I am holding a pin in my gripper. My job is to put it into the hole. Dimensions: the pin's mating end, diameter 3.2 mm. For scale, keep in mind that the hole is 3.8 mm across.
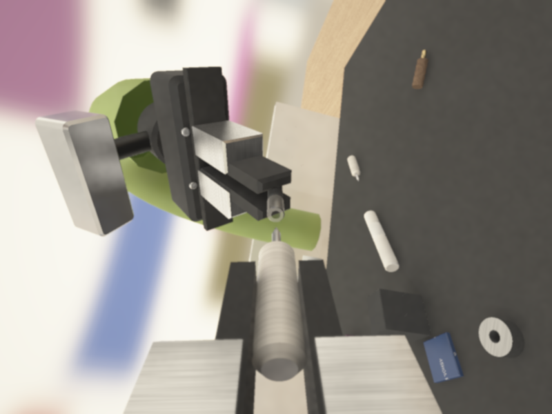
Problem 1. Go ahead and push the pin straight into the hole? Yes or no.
Yes. It's lined up and straight, so guide it straight in.
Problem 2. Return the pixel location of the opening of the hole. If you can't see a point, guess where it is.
(275,214)
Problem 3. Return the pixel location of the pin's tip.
(276,227)
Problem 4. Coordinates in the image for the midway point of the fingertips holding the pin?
(277,284)
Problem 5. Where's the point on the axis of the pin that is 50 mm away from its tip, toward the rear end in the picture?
(278,342)
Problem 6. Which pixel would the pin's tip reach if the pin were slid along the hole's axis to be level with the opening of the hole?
(275,214)
